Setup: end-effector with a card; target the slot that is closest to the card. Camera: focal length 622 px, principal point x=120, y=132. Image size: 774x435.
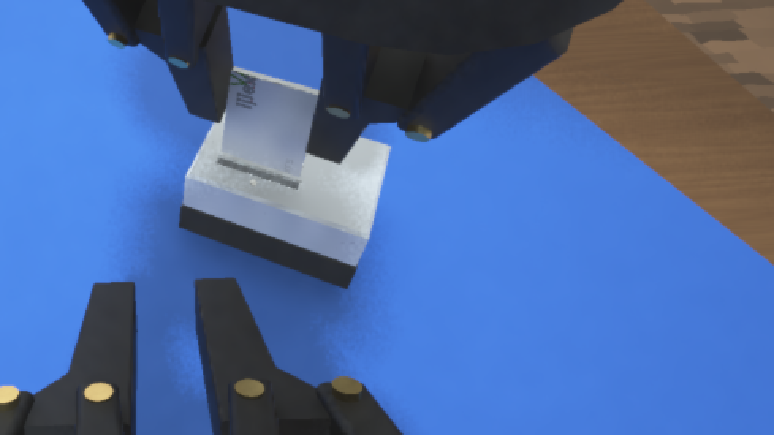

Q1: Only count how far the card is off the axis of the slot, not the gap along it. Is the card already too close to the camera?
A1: No
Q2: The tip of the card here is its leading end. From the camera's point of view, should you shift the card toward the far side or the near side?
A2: The near side
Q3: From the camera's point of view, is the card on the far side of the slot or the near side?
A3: The far side
